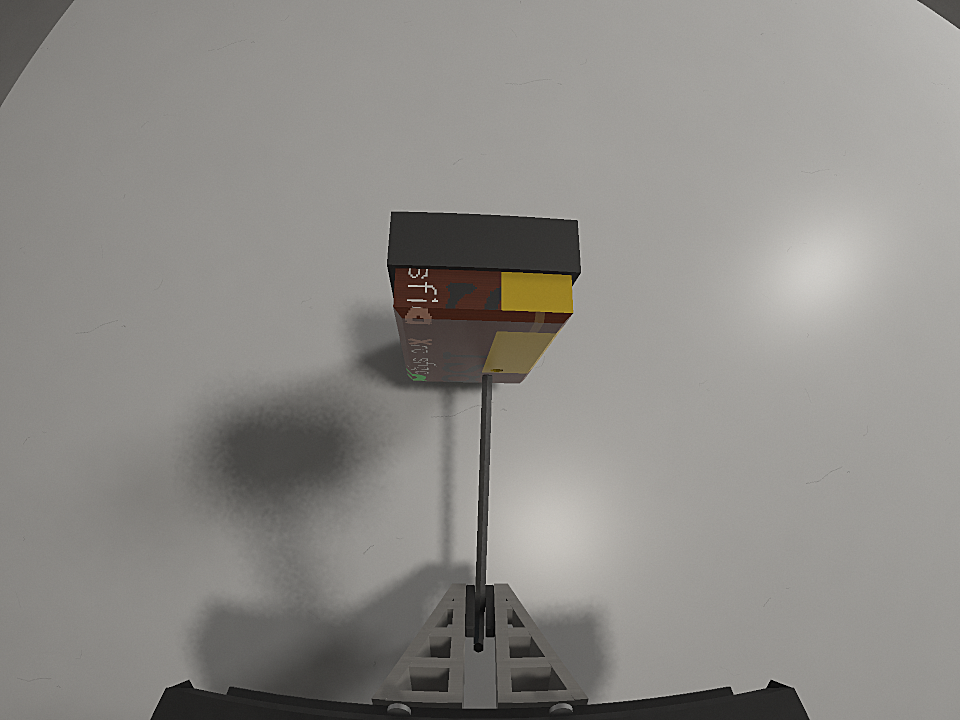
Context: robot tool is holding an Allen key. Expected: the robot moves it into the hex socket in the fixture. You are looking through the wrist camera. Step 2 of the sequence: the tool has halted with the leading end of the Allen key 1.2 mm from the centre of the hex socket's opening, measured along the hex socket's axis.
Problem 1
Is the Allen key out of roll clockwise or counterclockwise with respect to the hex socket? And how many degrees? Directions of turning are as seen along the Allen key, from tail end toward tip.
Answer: Unclear from this view: somewhere between 26° clockwise and 14° counterclockwise. A closer look or another angle would help.
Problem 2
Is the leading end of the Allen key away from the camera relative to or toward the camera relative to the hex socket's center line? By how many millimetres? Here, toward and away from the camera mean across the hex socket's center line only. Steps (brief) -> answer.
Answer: Tip at x=487, y=375, hex socket at x=496, y=370
Gap along the axis ≈ 1.2 mm
Pushed straight in, it lands at x=487, y=371
Its miss has a component of 0.7 px away from the camera
Scale that way ≈ 0.81 px/mm
Offset = 0.7 / 0.81 = 0.9 mm
=> Away, 0.9 mm
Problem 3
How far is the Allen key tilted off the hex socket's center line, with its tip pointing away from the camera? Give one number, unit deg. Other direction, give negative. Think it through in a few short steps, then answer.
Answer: If it were straight, the Allen key would be seen about 77° from end-on
It's seen about 82° from end-on
Its tail end leans 82 - 77 = 5° away from the camera, so its tip points toward the camera
=> -5
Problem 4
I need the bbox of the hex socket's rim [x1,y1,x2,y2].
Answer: [490, 368, 503, 372]
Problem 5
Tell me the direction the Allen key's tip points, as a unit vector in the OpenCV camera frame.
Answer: [0.03, -0.99, 0.16]
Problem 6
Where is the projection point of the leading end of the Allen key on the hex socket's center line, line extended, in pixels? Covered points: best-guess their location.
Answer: x=496, y=374
